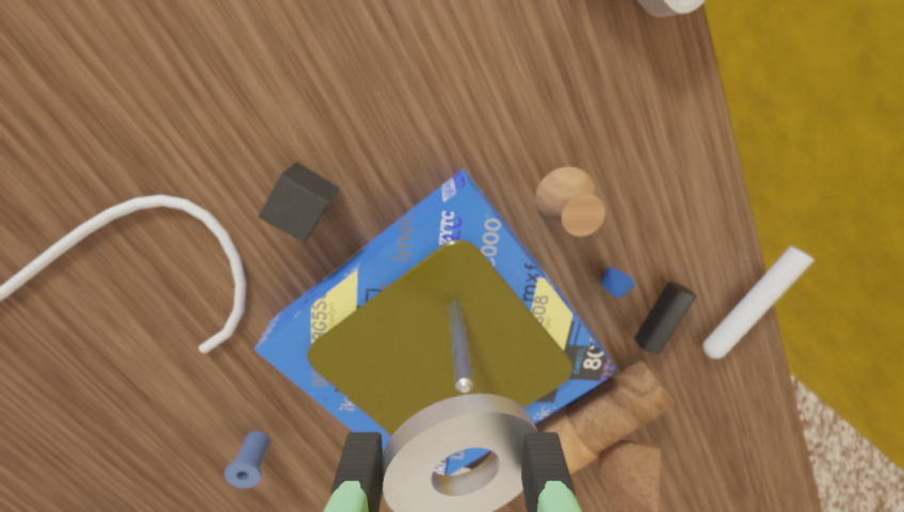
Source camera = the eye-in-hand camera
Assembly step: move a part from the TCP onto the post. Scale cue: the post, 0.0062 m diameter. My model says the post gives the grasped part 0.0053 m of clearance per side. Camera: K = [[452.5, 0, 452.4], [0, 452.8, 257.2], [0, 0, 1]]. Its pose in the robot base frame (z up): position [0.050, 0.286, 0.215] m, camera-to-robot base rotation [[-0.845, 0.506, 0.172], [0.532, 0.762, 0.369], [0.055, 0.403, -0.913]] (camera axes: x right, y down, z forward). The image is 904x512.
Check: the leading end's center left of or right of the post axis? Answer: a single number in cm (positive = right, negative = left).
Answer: -0.33
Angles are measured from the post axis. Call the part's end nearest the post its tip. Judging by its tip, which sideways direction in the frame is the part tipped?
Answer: Left
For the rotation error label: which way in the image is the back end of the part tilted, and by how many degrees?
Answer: Right, 10.1°
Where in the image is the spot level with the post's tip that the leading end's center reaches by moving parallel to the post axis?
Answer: (451, 353)
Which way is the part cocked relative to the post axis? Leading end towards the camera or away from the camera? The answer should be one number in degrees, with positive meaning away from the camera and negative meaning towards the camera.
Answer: -6.2
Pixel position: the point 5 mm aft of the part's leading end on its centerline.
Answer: (465, 469)
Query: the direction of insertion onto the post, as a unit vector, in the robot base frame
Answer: [0.00, 0.00, -1.00]
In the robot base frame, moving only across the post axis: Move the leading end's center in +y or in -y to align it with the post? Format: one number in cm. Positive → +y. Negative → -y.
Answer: 1.49
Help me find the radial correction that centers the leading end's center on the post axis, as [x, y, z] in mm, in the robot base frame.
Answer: [3.9, 14.9, 0.0]
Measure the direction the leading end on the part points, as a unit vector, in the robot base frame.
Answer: [0.11, -0.17, -0.98]
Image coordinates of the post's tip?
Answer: (464, 388)
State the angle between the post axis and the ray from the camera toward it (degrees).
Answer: 40.2
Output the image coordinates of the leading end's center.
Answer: (459, 452)
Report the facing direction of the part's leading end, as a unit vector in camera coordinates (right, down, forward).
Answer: [-0.24, -0.47, 0.85]
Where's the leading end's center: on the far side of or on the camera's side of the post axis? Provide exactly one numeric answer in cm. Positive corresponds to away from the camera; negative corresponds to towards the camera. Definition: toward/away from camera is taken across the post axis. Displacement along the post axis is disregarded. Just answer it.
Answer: -1.50
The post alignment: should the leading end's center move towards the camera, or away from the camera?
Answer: away
